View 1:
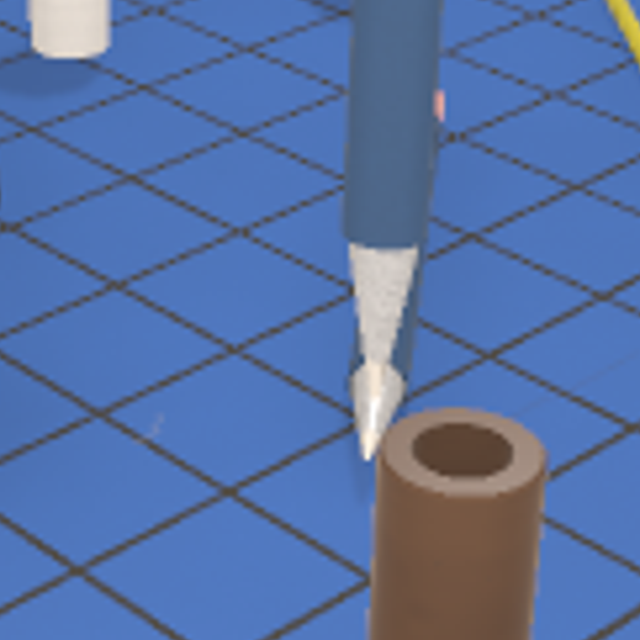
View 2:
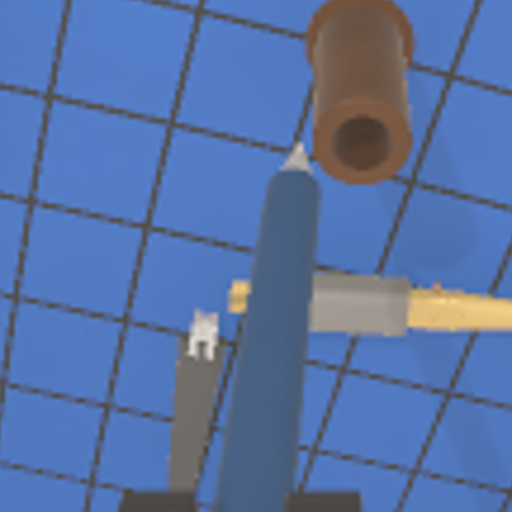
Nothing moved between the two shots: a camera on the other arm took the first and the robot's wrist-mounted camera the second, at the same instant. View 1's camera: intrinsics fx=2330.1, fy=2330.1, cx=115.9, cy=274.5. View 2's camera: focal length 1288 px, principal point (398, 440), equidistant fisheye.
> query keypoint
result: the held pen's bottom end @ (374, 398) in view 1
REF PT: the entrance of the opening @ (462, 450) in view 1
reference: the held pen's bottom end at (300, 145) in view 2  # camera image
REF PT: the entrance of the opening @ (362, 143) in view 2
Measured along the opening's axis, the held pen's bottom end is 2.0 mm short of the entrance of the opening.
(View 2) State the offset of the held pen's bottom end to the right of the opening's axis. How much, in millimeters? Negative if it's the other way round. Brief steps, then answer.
Leading end at (300, 145), opening at (362, 143)
Gap along the axis ≈ 2.0 mm
Pushed straight in, it lands at (300, 139)
Its miss has a component of 61.7 px to the left
Scale that way ≈ 6.92 px/mm
Offset = 61.7 / 6.92 = 8.9 mm
Answer: -8.9
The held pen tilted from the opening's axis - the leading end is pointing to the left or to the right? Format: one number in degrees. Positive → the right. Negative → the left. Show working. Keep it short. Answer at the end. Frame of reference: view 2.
Leading end at (300, 145)
50 mm back along its center line: (275, 328)
If it were straight, that would be at (287, 354)
The difference has a component of 11.7 px to the left
At about 9.05 px/mm, that's 11.7 / 9.05 = 1.3 mm
Its rear end leans asin(1.3 / 50) = 1° that way, so its leading end points to the right
Answer: 1
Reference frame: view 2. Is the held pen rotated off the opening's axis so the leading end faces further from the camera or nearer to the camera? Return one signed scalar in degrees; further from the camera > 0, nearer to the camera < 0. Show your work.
If it were straight, the held pen would be seen about 28° from end-on
It's seen about 24° from end-on
Its rear end leans 28 - 24 = 4° nearer to the camera, so its leading end points further from the camera
Answer: 4
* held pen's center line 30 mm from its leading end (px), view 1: (393, 74)
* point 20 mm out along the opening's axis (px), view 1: (477, 244)
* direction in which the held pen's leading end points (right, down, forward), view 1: [-0.01, 0.91, 0.42]
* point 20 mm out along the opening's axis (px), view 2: (363, 213)
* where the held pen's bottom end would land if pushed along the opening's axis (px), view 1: (373, 417)
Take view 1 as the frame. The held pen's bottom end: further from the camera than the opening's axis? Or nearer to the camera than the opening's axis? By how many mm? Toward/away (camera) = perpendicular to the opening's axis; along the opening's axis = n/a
further, 4.3 mm
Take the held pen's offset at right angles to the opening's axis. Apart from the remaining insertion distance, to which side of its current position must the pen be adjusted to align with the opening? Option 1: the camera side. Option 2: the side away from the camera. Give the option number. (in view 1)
1
